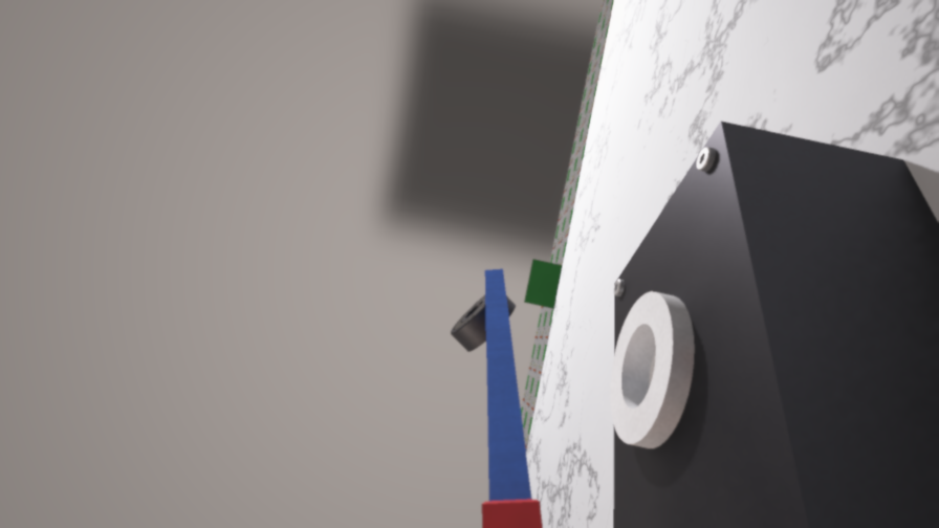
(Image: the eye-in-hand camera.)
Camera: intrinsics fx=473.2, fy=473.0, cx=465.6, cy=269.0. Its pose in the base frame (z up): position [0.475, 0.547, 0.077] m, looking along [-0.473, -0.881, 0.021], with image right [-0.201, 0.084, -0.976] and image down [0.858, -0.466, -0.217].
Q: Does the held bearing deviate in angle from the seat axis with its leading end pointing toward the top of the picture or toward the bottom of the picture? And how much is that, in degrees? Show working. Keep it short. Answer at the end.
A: Leading end at x=491, y=327
10 mm back along its center line: x=463, y=299
If it were straight, that would be at x=452, y=318
The difference has a component of 21.7 px toward the top of the picture
At about 4.0 px/mm, that's 21.7 / 4.0 = 5.4 mm
Its rear end leans asin(5.4 / 10) = 33° that way, so its leading end points toward the bottom of the picture
Final answer: 33 degrees down

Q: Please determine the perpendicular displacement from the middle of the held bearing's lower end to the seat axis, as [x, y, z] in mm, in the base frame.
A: [8.4, 18.2, 0.0]

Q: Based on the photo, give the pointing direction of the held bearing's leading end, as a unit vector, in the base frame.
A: [0.45, -0.33, -0.83]

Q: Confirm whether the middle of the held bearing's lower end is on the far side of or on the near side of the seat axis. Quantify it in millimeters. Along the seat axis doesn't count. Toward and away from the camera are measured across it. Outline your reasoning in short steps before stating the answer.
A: Leading end at x=491, y=327, seat at x=637, y=365
Gap along the axis ≈ 30.0 mm
Pushed straight in, it lands at x=608, y=354
Its miss has a component of 29.7 px to the far side
Scale that way ≈ 1.48 px/mm
Offset = 29.7 / 1.48 = 20.1 mm
Final answer: 20.1 mm to the far side

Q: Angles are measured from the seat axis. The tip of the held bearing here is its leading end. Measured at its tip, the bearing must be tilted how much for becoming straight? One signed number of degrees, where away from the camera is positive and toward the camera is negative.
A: -9°

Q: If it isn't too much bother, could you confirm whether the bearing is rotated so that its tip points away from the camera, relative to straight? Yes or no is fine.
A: Yes

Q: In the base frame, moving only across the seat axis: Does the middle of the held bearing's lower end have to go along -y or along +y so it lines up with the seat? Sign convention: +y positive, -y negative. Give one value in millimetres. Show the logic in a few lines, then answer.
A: Move toward the bottom of the picture ≈ 1.1 mm, along [0.93, -0.37, 0.00]
Move to the far side ≈ -20.0 mm, along [-0.37, -0.93, 0.00]
y: 1.1 × -0.37 + -20.0 × -0.93 = 18.2 mm
Final answer: 18.2
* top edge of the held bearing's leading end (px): x=514, y=304
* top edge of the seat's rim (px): x=644, y=323
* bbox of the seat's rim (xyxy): [621, 323, 655, 408]
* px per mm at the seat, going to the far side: 1.8
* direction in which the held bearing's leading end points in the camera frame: [0.69, 0.72, 0.06]
